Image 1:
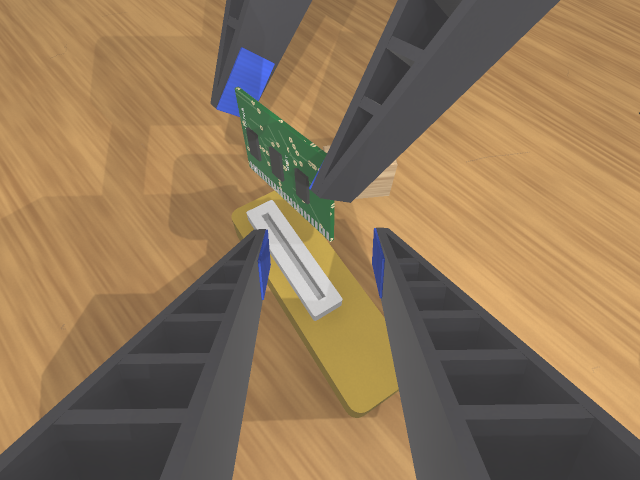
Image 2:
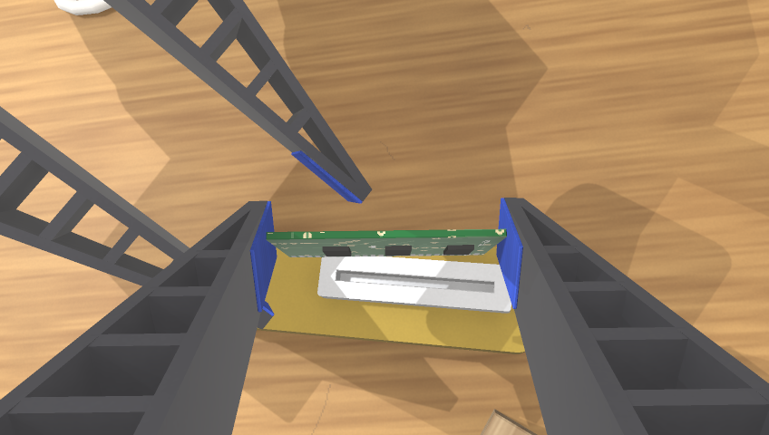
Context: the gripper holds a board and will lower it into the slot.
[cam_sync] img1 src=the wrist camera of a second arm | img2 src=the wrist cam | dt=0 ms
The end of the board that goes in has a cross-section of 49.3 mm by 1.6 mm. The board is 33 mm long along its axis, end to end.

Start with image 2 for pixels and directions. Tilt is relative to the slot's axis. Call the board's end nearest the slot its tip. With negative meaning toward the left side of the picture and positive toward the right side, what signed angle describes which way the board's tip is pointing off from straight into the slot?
-9°

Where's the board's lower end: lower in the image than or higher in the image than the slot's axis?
Higher

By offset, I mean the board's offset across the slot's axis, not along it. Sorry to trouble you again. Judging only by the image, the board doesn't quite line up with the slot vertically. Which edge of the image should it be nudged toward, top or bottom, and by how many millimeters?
Bottom, 0.7 mm

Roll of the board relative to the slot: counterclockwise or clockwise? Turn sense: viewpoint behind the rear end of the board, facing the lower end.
Counterclockwise

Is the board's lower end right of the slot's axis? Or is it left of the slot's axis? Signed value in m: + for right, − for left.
-0.0020

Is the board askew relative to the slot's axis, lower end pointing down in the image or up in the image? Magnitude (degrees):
Up, 4°

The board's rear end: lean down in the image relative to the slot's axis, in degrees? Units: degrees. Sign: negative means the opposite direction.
4
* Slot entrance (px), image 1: (291, 253)
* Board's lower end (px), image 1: (288, 200)
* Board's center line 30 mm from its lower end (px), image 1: (280, 128)
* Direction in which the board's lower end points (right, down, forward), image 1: [0.02, 0.65, 0.76]
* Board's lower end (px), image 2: (386, 253)
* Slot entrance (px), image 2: (413, 280)
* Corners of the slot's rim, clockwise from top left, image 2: (336, 270), (494, 281), (493, 292), (335, 280)
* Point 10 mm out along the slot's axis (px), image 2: (409, 275)
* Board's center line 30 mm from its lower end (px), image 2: (386, 236)
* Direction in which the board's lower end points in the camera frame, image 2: [0.00, 0.17, 0.98]
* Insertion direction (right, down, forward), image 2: [0.16, 0.25, 0.96]
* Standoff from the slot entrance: 0.0428 m
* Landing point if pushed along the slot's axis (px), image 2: (407, 278)
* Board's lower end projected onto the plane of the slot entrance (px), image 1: (293, 257)

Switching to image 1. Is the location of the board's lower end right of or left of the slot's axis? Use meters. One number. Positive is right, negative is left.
0.0005
